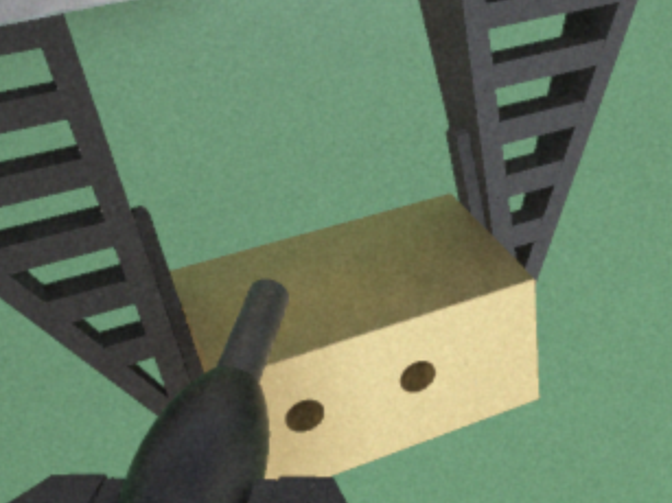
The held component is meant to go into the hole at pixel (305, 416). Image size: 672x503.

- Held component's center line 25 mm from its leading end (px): (199, 473)
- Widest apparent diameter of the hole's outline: 41 px
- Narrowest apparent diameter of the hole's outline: 30 px
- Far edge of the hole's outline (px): (312, 429)
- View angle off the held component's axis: 38.6°
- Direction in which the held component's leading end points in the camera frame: [0.01, -0.65, 0.76]
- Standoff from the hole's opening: 3 mm
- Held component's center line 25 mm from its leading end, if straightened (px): (355, 441)
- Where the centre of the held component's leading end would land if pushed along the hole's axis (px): (261, 281)
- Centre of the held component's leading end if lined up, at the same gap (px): (312, 430)
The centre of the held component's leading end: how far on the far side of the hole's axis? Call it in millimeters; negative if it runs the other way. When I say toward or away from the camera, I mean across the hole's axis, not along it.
-19
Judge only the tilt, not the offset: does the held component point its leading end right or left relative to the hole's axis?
Right
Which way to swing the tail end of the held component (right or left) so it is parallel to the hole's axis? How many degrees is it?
Right, 28.8°
